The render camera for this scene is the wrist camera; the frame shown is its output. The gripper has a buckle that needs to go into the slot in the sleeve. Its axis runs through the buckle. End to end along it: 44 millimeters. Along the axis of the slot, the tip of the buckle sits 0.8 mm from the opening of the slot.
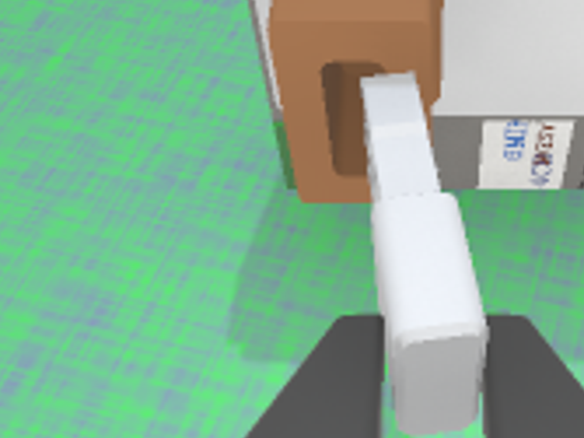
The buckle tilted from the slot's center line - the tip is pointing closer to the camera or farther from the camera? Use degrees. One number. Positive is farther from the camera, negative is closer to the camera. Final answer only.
2
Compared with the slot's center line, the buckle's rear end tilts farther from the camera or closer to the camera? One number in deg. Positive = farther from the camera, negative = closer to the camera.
-2
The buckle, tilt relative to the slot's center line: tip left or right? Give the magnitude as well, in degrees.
left, 9°
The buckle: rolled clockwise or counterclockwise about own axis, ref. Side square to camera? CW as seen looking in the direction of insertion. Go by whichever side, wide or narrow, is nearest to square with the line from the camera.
clockwise
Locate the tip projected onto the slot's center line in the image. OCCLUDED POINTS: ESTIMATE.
(357, 128)
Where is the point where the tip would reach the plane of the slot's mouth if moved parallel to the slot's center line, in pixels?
(390, 122)
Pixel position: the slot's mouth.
(357, 124)
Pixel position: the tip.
(389, 126)
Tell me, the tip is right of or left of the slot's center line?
right
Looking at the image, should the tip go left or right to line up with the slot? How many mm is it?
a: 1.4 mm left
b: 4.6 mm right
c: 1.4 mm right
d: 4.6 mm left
d
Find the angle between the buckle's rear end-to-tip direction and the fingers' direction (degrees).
9°
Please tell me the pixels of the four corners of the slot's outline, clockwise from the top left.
(319, 62), (385, 62), (391, 177), (334, 177)
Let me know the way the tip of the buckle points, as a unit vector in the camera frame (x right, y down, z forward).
[-0.15, -0.84, 0.52]
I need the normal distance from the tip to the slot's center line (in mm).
4.7 mm
